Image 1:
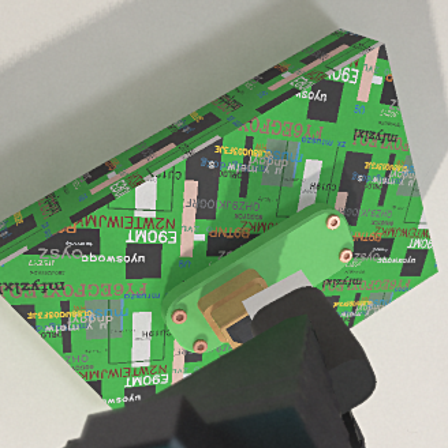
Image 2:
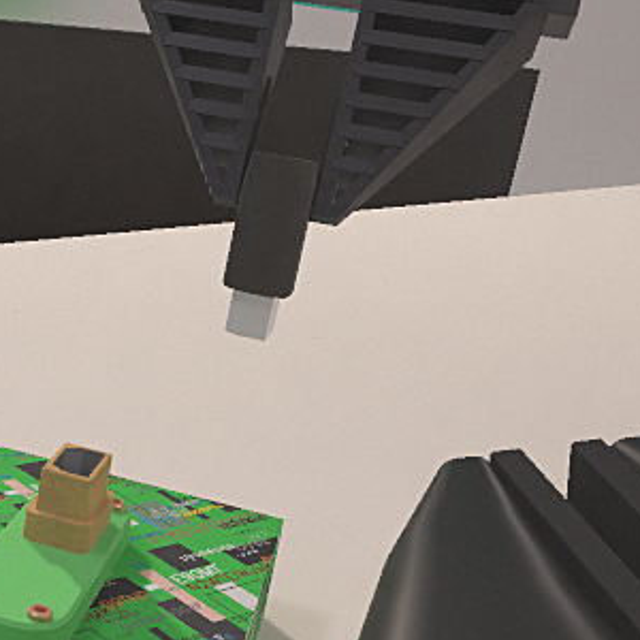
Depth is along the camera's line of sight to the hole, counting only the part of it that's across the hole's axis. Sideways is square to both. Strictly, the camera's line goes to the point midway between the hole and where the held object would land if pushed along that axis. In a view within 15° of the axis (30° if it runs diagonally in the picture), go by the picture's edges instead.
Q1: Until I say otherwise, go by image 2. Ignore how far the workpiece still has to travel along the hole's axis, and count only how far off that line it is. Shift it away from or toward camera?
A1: Away
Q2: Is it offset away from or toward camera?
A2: Toward
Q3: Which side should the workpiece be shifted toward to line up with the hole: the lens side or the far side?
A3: the far side
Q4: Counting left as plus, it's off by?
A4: -32 mm
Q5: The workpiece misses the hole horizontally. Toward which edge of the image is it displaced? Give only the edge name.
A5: right
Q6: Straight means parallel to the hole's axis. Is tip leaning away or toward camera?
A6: toward
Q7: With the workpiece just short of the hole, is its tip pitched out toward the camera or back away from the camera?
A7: Out toward the camera
